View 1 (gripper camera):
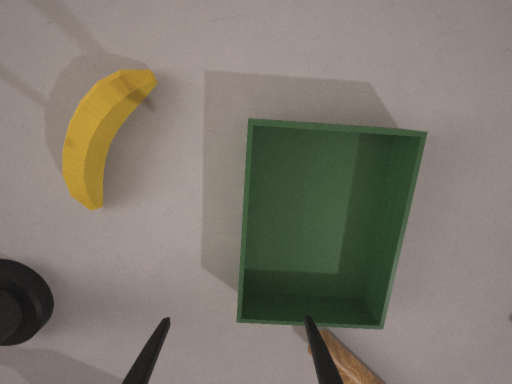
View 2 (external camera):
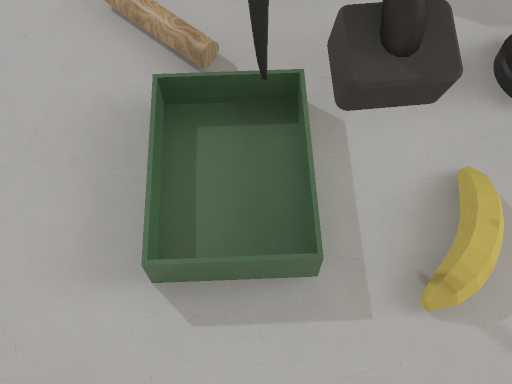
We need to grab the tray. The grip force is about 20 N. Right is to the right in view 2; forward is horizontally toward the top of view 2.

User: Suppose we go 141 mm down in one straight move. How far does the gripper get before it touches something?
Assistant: About 124 mm
